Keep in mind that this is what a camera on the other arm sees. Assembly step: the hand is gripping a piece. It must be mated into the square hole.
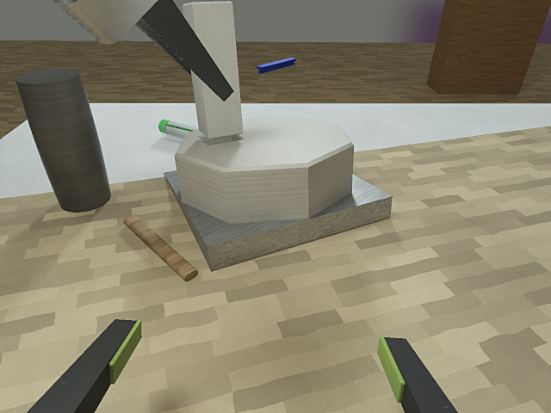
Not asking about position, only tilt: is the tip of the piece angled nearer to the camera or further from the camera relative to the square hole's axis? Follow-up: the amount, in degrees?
1 degree nearer
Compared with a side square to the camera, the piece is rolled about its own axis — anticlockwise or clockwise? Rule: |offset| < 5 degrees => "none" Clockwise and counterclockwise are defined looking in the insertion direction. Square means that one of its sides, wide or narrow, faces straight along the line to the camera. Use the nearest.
anticlockwise
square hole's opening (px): (220, 137)
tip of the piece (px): (220, 132)
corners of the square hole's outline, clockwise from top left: (199, 136), (231, 130), (243, 139), (209, 145)
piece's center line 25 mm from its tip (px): (216, 89)
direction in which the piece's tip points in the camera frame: [0.05, 0.90, 0.44]
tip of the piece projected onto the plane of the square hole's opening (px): (221, 138)
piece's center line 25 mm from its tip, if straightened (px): (215, 89)
